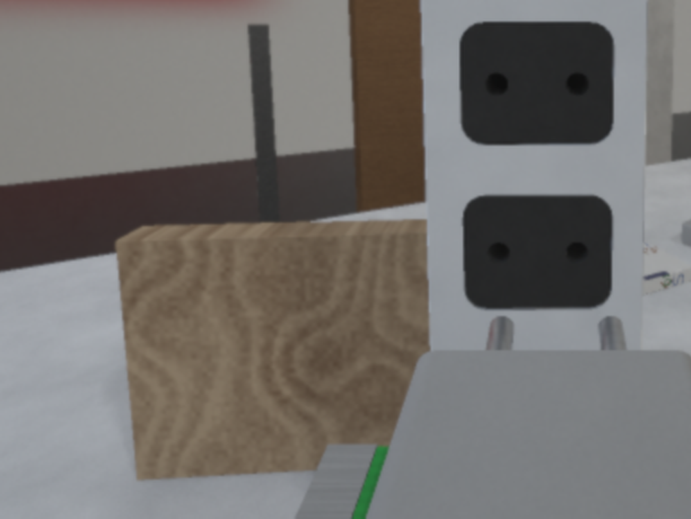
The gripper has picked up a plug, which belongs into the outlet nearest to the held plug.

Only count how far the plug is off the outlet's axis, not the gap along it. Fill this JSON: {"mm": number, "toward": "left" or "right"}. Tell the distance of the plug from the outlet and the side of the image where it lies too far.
{"mm": 4.0, "toward": "right"}

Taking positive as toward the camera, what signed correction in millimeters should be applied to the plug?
-2.7 mm

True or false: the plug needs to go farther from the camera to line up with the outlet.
True

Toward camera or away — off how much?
2.7 mm toward the camera.

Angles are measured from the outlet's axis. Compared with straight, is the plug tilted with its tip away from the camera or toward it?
It's tilted with its tip toward the camera.

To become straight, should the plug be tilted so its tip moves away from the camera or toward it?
It should be tilted so its tip moves away from the camera.
